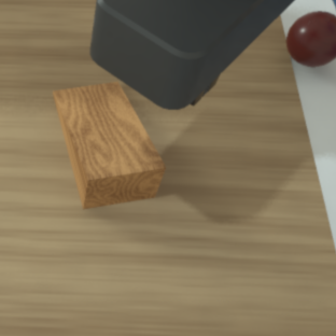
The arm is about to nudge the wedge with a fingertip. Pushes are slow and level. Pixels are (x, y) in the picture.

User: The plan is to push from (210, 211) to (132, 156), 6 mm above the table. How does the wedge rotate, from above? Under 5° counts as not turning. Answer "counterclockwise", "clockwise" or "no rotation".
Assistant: no rotation
